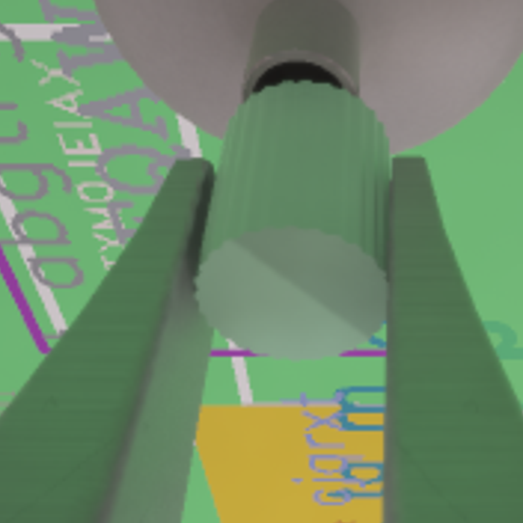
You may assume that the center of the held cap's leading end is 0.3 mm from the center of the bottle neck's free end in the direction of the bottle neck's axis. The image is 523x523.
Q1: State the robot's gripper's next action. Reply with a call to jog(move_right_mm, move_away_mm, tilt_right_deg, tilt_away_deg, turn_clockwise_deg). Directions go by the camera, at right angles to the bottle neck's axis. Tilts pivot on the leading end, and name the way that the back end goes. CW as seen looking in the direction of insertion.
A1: jog(-1.3, -5.8, -1, 1, 0)
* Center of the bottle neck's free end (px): (300, 102)
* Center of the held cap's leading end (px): (307, 152)
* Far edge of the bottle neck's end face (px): (294, 149)
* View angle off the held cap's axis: 38 degrees
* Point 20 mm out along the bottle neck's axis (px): (282, 243)
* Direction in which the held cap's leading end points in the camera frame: [0.00, -0.74, 0.68]
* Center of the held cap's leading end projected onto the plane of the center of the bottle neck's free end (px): (307, 150)
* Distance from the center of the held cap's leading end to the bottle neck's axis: 6 mm
